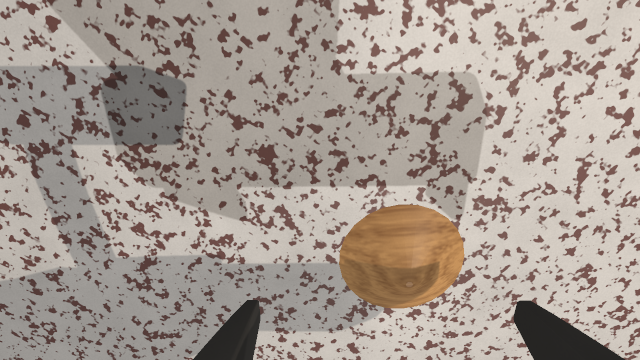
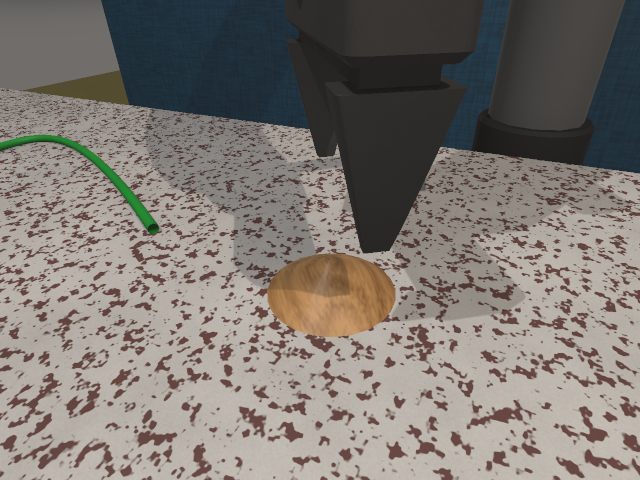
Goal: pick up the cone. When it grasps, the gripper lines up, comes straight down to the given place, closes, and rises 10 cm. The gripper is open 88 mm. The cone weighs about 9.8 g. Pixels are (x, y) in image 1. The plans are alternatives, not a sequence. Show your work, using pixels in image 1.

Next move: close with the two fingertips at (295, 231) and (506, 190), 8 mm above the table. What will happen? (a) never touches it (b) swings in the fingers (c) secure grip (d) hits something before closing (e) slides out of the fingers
Way in: clear.
Between the pads: nothing. They close 6 mm short of it.
Answer: a

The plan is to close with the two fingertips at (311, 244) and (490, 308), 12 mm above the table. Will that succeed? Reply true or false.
Way in: clear.
The fingers overlap it by 6 mm from their tips.
They meet a corner or a slope.
That's too steep for friction to hold.
Answer: false
